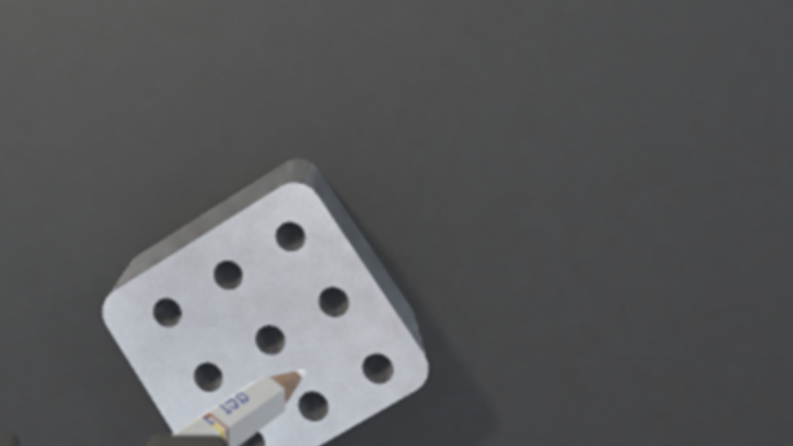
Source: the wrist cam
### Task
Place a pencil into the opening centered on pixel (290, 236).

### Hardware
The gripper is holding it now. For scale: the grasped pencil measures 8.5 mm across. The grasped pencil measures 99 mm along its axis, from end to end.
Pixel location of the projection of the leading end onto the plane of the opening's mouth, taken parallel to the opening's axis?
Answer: (309,262)

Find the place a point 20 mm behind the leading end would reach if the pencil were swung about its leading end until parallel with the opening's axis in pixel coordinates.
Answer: (302,408)

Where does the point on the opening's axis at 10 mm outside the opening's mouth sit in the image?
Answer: (289,245)

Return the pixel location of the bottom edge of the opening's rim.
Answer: (290,251)

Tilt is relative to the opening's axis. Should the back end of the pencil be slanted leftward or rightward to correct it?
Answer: It should be slanted rightward.

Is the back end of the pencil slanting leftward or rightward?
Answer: It slants leftward.

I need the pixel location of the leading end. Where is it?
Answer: (304,371)

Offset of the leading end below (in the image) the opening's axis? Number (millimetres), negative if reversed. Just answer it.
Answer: 7.3

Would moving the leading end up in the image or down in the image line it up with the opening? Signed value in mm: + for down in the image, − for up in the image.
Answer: -7.3

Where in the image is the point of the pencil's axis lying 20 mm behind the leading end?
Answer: (265,398)

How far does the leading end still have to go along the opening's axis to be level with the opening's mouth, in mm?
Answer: Can't tell exactly from nearly end-on: roughly 80 to 115 mm. A look from the side would help.

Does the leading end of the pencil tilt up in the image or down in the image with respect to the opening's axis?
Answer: Down

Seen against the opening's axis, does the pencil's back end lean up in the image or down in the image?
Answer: Up

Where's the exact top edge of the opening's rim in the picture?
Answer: (290,221)
